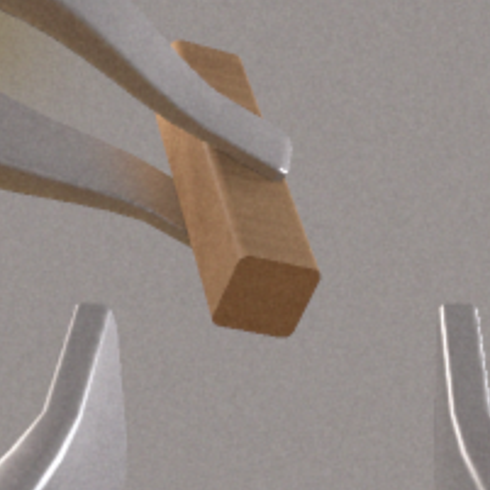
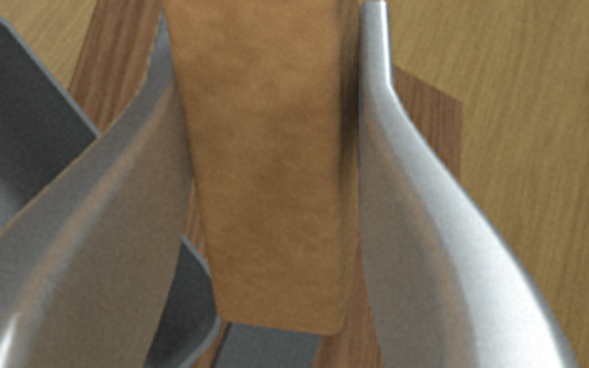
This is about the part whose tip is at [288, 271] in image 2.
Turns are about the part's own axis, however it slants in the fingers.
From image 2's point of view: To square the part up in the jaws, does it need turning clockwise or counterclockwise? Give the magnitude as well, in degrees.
9 degrees counterclockwise
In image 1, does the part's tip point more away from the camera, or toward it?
toward
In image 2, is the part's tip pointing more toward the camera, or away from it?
away
